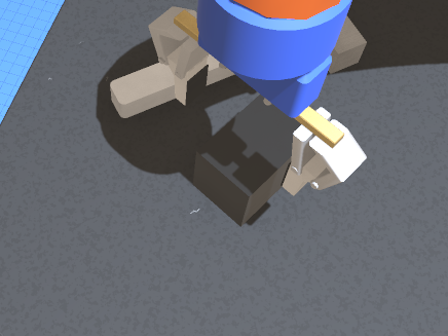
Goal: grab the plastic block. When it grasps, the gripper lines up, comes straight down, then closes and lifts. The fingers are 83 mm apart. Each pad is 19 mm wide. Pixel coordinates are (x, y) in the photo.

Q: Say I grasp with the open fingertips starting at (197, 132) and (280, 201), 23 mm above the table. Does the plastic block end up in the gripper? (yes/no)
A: yes
